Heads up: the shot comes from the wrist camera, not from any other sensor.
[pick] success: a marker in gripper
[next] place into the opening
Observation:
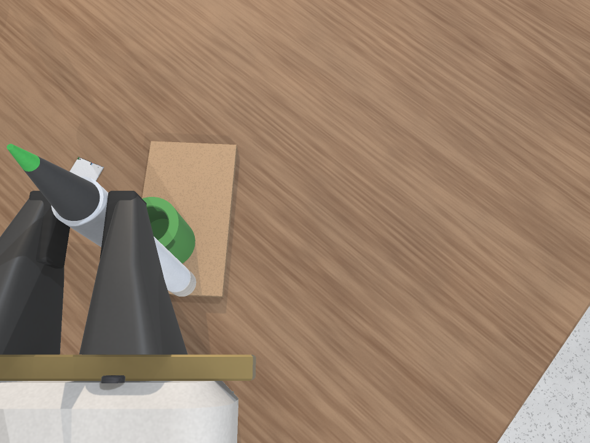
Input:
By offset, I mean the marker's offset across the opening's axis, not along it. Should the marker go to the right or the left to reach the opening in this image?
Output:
The left
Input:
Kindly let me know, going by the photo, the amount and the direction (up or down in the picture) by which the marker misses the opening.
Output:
Down, 34.1 mm
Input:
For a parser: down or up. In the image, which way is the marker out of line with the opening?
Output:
down
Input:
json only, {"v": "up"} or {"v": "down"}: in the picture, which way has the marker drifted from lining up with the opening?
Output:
{"v": "down"}
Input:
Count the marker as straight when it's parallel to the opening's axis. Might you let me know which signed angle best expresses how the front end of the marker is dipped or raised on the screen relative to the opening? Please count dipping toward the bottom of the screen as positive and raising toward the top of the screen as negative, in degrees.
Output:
+1.8°
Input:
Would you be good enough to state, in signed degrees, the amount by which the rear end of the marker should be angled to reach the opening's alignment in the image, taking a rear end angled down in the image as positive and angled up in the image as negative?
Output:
+1.8°
